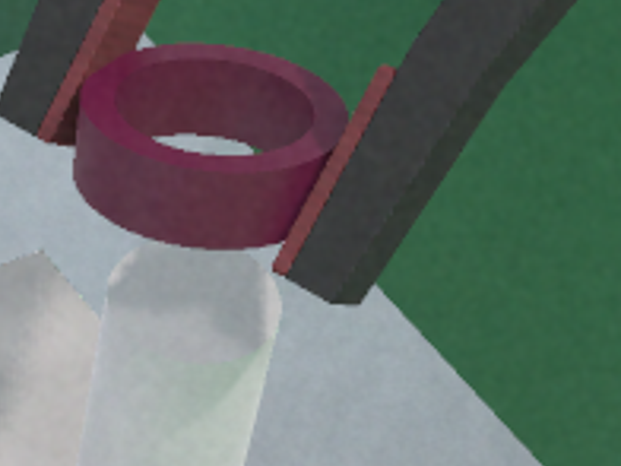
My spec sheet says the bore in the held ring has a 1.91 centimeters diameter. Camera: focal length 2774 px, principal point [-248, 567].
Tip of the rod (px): [193, 298]
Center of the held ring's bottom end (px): [203, 183]
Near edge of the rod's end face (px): [181, 361]
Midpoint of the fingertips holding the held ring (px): [173, 207]
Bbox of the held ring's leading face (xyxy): [72, 119, 334, 252]
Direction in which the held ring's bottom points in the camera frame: [-0.02, 0.79, 0.62]
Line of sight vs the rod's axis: 44 degrees
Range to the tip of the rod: 28.9 cm
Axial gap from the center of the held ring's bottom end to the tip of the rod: 17 mm
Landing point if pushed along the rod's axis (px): [179, 302]

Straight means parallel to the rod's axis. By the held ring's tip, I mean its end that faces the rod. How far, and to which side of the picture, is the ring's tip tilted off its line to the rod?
3° to the right

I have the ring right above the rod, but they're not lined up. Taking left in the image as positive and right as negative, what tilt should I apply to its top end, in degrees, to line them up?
-3°

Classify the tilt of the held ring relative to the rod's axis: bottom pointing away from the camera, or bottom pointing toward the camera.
Toward

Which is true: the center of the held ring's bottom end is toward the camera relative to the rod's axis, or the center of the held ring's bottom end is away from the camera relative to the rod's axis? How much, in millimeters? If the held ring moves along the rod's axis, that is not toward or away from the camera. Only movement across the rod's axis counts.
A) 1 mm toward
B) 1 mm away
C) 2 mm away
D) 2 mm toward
A

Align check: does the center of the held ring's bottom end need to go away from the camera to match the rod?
Yes
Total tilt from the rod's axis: 14 degrees
